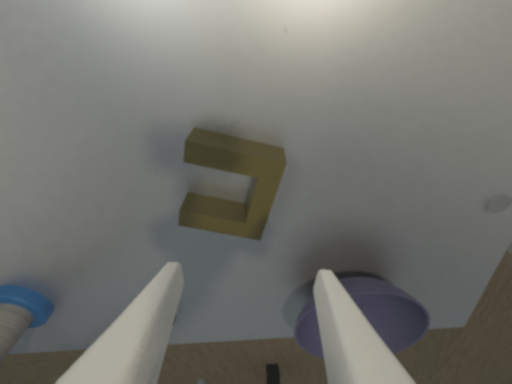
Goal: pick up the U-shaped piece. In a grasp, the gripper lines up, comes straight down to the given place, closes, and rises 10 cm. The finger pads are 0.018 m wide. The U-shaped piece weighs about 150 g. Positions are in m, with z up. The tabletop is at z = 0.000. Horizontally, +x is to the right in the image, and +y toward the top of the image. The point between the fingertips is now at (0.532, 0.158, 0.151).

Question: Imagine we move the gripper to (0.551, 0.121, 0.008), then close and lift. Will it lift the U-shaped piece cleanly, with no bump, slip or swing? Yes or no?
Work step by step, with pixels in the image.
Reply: Open fingertips: (242, 183) and (304, 187)
Their height above the table: 0.008 m
Way in: clear.
The fingers overlap it by 0.025 m from their tips.
Width at the pads: 0.022 m
Once gripped, the pads press on it head-on.
Weight: about 150 g
Center of mass: (237, 189), 0.026 m horizontally from the middle of where it's gripped
The pads can hold that.
Answer: Yes
